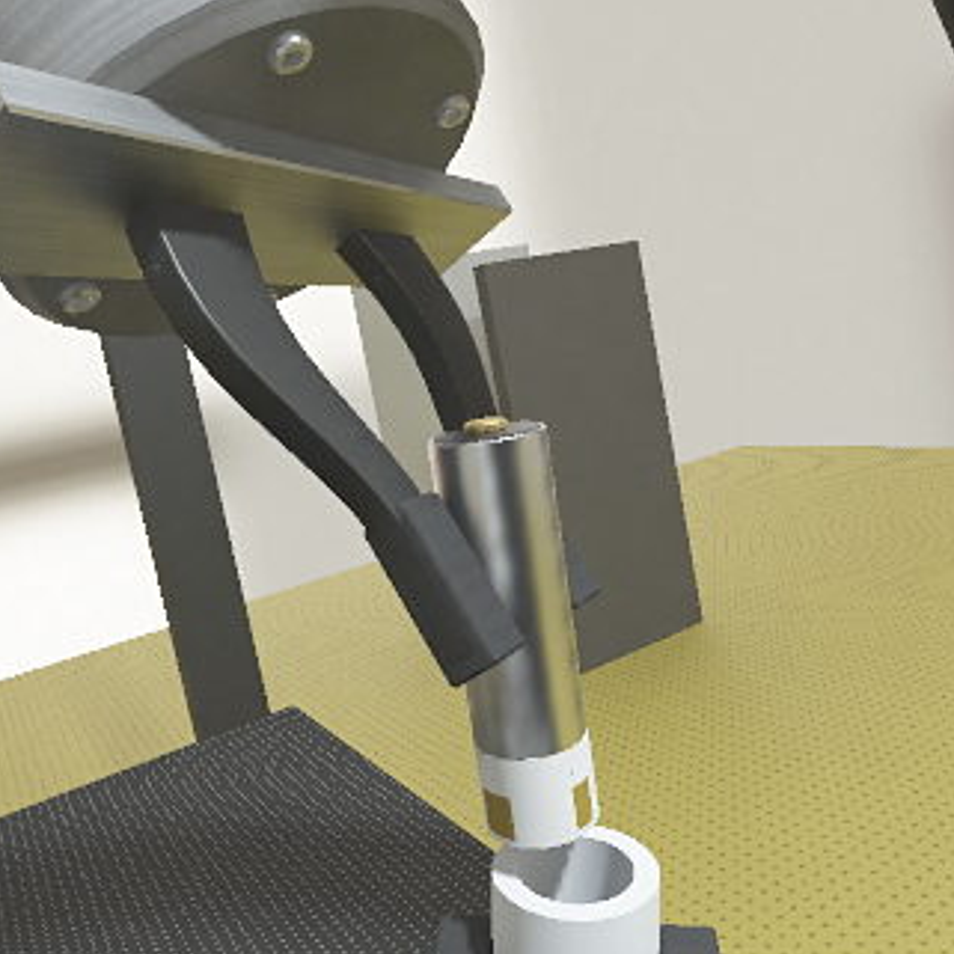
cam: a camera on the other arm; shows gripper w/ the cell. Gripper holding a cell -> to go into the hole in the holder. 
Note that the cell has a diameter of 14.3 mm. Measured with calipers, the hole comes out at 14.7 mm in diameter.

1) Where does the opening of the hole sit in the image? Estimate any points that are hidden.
(575, 867)
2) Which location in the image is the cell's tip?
(542, 819)
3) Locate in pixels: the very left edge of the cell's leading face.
(487, 824)
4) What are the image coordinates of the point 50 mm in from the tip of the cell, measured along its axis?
(486, 431)
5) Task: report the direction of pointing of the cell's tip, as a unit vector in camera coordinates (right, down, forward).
[0.14, 0.98, 0.14]
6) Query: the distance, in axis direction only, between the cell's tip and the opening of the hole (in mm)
4.8 mm
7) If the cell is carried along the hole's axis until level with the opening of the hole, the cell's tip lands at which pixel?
(543, 854)
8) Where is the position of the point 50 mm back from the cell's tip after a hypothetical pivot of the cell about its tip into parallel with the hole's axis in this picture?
(541, 426)
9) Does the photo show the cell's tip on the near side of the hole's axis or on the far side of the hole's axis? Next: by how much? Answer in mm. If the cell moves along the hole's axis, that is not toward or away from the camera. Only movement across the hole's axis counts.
Far side, 2.8 mm
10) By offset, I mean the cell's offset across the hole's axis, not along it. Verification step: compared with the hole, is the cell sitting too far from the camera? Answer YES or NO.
YES
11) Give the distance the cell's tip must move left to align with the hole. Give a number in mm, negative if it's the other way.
-4.0
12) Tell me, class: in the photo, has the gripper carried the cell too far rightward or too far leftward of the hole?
It has carried it too far leftward.
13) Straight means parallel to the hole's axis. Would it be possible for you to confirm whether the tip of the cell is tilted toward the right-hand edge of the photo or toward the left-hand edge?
It is tilted toward the right-hand edge.
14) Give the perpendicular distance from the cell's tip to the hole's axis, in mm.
4.9 mm
